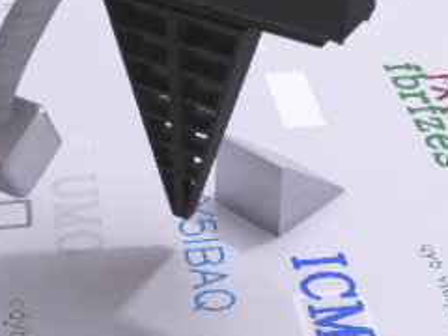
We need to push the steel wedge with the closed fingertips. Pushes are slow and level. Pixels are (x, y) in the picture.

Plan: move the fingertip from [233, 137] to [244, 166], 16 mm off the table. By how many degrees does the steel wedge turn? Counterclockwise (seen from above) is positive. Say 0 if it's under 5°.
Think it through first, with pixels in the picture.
In the picture, it goes mostly down.
The center of mass is at [271, 180].
The push's line passes left of the center of mass.
Pushing down, left of the center of mass, turns it counterclockwise.
Answer: 15
